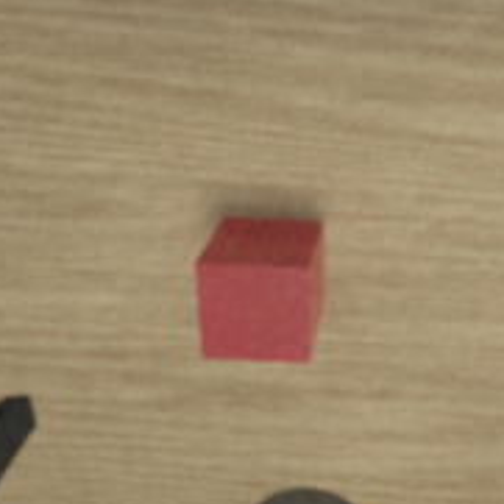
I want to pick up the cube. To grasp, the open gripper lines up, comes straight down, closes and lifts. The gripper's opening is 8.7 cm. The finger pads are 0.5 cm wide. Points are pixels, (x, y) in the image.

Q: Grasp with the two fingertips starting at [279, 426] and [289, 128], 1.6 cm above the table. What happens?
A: It's held firmly, and lifts cleanly.
